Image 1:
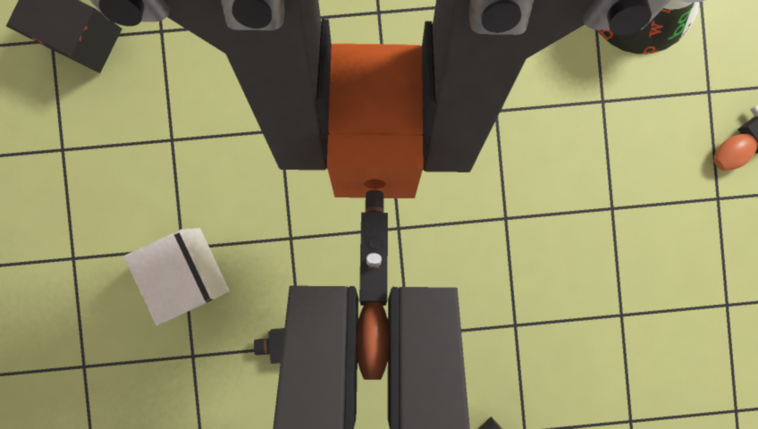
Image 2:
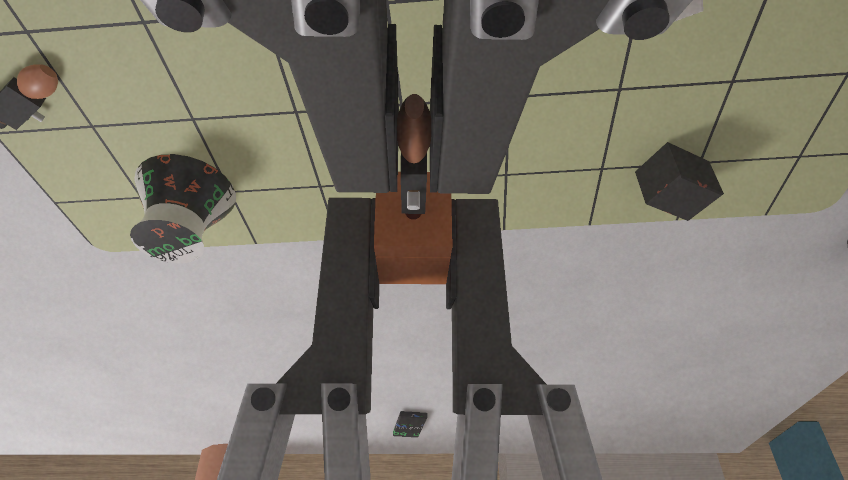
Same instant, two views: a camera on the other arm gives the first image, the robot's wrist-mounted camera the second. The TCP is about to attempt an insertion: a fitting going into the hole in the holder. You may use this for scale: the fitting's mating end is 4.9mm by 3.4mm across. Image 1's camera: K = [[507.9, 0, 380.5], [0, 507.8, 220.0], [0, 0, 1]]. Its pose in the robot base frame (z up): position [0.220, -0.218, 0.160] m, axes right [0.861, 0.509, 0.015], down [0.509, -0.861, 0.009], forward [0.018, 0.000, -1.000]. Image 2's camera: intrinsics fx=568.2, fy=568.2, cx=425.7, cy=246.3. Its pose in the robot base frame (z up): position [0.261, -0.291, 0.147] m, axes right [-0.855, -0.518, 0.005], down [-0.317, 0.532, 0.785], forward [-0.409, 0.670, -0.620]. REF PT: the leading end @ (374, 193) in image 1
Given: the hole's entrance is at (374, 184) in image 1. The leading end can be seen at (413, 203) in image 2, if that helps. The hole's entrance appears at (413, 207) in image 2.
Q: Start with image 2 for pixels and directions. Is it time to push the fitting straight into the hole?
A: Yes. It's lined up and straight, so slide it straight in.
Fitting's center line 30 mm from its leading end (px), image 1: (372, 362)
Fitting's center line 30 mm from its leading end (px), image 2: (414, 116)
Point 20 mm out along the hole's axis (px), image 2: (413, 156)
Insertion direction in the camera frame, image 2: [-0.02, 0.40, 0.92]
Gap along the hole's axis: 1.9 mm
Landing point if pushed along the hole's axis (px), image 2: (413, 207)
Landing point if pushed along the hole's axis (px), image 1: (374, 184)
